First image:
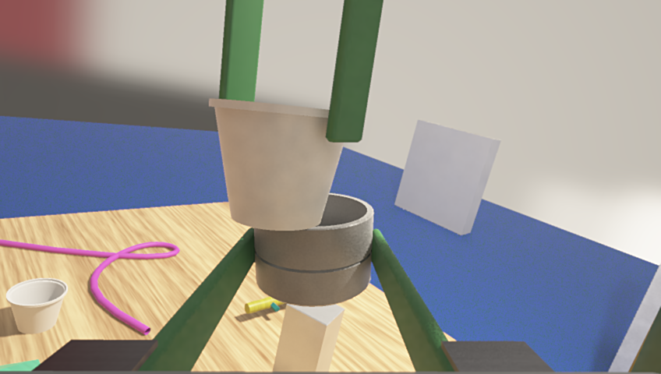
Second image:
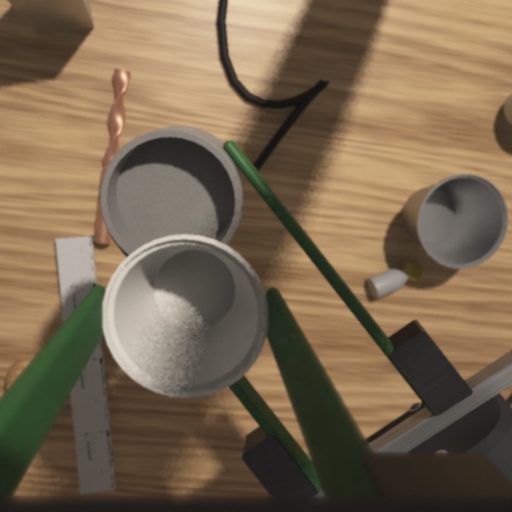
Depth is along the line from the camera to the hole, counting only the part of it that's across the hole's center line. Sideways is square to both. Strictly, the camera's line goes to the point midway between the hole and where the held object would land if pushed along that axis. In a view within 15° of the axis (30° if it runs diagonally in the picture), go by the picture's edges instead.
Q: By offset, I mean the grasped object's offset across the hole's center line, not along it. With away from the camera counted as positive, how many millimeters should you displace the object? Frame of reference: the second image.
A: -20.9 mm

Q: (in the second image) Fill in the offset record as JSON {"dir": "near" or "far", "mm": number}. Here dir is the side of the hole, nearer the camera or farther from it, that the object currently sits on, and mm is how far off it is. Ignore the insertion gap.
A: {"dir": "far", "mm": 20.9}

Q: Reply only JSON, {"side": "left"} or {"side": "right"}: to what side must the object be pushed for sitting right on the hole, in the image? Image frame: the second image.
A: {"side": "left"}

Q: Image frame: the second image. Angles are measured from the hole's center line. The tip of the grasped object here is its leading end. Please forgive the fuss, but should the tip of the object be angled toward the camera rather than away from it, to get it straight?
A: Yes
